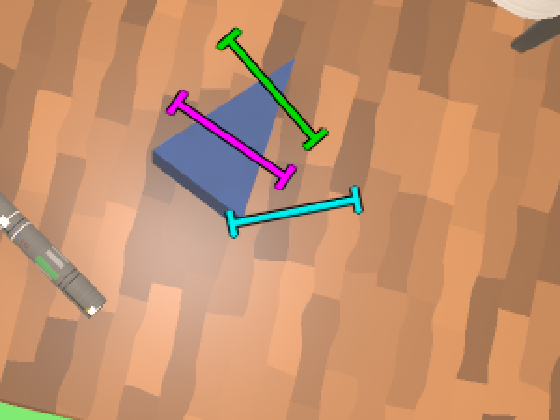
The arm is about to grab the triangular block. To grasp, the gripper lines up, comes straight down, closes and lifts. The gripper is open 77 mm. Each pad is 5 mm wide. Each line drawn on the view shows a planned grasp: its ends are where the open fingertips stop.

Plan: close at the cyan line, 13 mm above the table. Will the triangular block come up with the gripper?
No.
